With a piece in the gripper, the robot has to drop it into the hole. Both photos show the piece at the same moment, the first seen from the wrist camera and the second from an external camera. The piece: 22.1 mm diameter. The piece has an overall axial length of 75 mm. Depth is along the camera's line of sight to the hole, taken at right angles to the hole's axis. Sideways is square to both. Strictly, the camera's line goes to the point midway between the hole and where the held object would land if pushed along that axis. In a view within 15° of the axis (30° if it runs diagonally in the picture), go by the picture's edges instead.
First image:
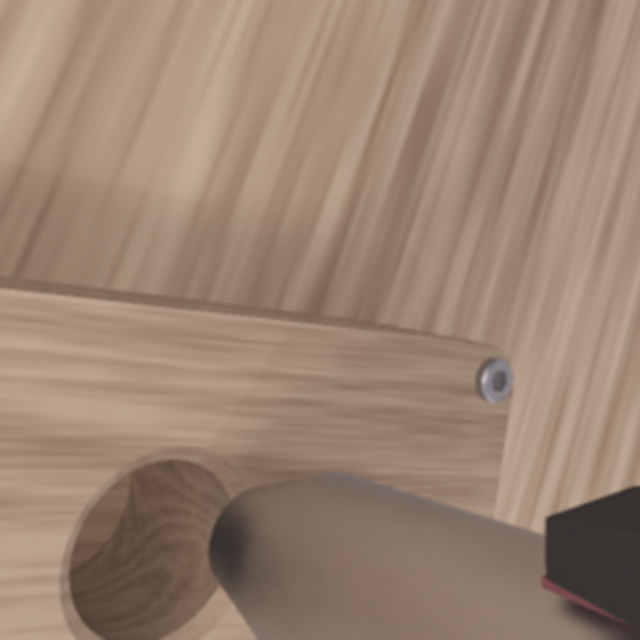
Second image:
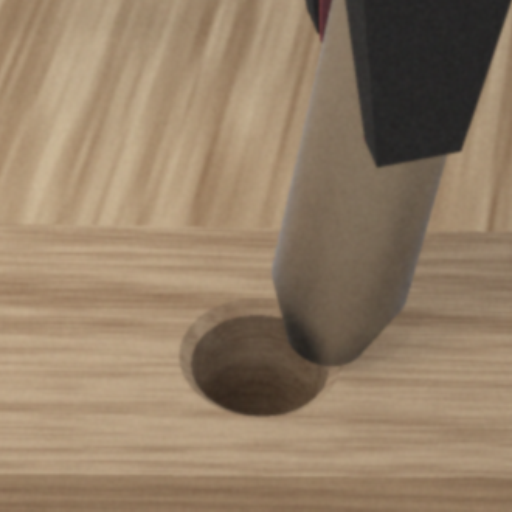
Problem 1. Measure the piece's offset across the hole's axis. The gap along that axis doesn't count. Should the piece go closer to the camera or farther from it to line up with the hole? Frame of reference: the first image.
Closer
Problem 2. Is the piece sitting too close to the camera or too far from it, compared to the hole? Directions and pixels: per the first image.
Too far
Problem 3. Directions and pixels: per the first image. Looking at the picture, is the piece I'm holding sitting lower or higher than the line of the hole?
higher
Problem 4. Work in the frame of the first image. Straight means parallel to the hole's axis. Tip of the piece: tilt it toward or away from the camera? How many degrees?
Away, 6°
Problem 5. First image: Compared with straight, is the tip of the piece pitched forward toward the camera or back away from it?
The tip is pitched forward toward the camera.
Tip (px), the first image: (249, 537)
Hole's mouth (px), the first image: (164, 554)
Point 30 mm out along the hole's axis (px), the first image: (303, 626)
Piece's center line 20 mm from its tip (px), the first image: (356, 578)
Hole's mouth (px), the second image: (260, 356)
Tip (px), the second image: (325, 336)
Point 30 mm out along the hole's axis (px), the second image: (268, 221)
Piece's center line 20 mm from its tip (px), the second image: (348, 249)
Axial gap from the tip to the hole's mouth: 2 mm
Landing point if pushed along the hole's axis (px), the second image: (325, 346)
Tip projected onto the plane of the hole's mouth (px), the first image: (240, 532)
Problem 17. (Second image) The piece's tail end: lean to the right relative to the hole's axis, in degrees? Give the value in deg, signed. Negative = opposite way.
7
